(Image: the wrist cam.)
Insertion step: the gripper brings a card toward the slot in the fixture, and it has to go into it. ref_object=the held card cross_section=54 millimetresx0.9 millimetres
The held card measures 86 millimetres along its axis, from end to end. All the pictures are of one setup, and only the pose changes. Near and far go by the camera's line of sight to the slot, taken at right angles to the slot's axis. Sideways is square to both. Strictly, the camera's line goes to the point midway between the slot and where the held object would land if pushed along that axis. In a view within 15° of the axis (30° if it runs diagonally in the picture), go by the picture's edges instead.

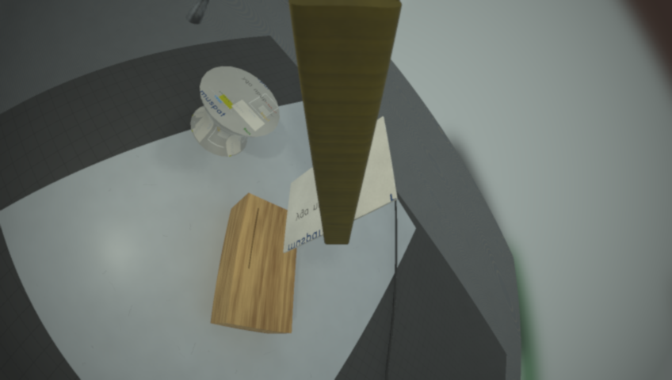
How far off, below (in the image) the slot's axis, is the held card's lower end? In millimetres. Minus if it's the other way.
0.0
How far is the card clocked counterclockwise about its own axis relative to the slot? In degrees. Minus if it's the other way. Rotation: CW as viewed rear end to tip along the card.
0
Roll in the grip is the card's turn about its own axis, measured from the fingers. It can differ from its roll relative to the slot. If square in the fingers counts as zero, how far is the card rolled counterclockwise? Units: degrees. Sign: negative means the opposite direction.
0
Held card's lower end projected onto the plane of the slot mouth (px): (253, 236)

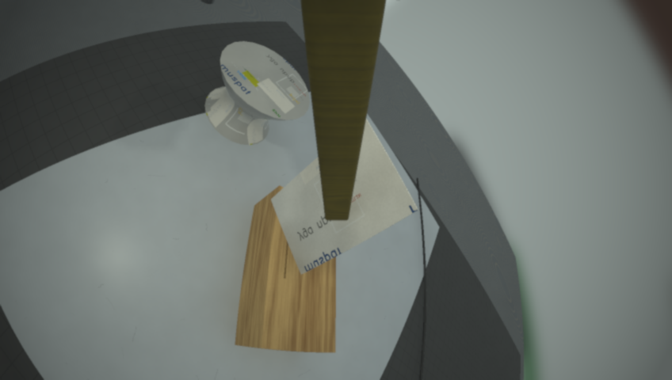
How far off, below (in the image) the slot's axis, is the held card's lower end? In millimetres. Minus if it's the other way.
-2.7
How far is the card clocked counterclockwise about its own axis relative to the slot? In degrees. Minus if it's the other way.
+28
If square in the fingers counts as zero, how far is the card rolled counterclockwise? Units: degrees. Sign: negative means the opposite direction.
+28
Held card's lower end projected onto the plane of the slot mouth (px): (282, 237)

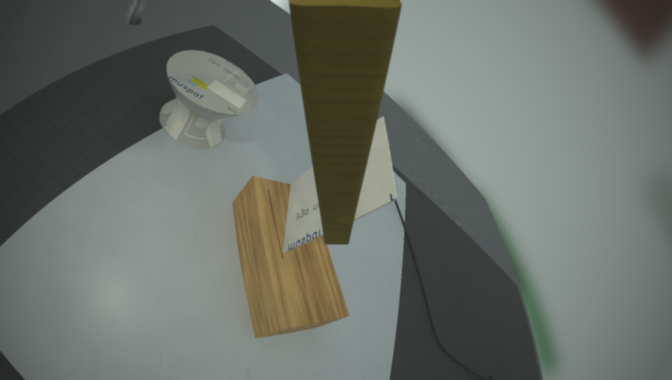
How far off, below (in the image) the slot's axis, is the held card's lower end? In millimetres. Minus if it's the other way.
+2.8
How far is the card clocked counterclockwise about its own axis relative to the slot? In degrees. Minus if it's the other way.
-15
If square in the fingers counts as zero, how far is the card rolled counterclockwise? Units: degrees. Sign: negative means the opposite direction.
0
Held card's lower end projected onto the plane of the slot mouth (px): (279, 222)

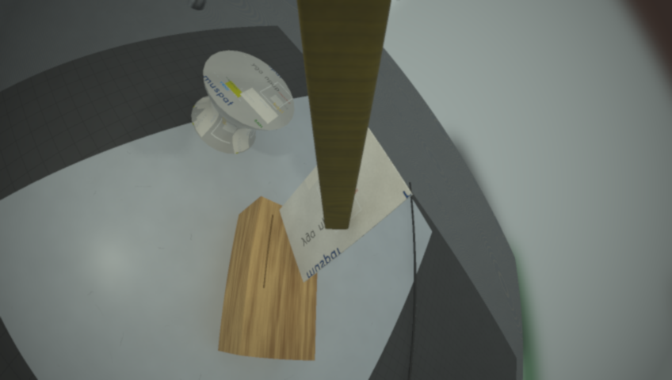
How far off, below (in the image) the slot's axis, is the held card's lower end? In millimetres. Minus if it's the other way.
+3.3
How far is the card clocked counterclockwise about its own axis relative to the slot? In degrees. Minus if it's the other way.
+16
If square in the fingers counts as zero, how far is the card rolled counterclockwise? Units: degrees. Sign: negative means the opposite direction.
+17
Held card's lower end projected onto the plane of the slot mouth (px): (276, 250)

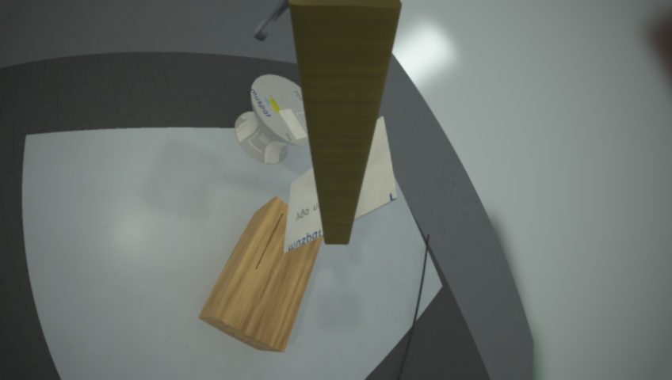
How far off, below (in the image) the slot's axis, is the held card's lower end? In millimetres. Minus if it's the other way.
-7.8
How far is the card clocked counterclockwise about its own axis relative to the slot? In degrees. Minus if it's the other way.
+18
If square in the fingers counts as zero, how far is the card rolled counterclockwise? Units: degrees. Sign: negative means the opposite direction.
0
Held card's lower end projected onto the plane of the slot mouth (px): (265, 229)

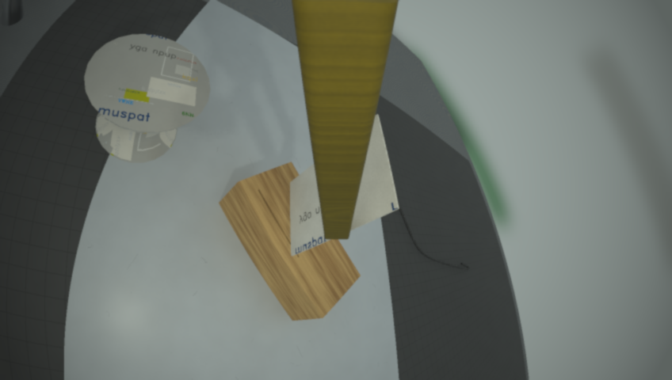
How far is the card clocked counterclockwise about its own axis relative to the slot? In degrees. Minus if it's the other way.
-37
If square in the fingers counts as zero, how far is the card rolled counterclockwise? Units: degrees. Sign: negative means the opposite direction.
+8
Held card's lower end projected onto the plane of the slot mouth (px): (283, 221)

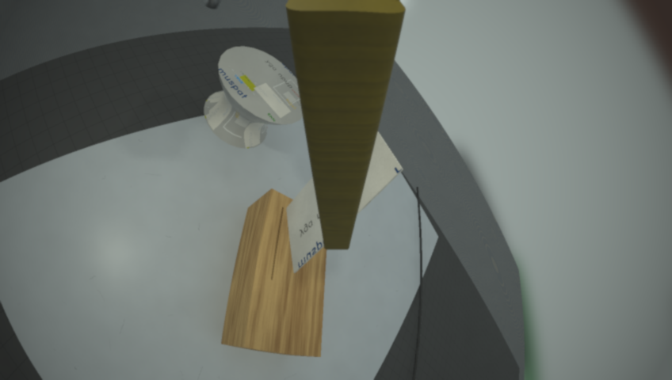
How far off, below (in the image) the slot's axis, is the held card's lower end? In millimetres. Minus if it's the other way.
+1.7
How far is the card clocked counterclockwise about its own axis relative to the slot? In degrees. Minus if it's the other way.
+3
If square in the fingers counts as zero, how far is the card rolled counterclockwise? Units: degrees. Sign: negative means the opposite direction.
0
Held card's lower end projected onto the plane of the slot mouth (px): (280, 242)

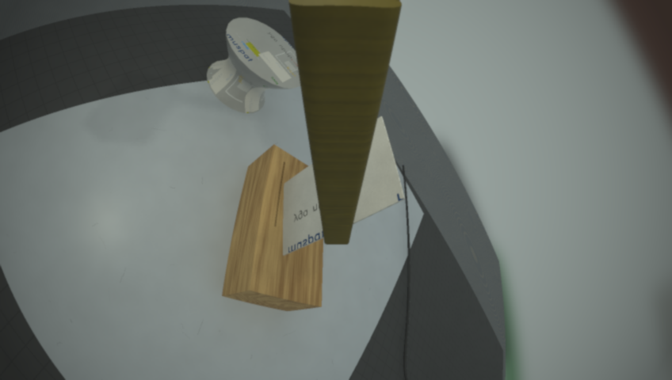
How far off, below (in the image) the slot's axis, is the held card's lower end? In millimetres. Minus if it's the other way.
+16.2
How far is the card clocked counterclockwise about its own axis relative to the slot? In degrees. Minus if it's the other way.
+4
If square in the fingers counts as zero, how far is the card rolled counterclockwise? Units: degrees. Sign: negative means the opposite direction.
+4
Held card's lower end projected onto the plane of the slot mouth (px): (282, 218)
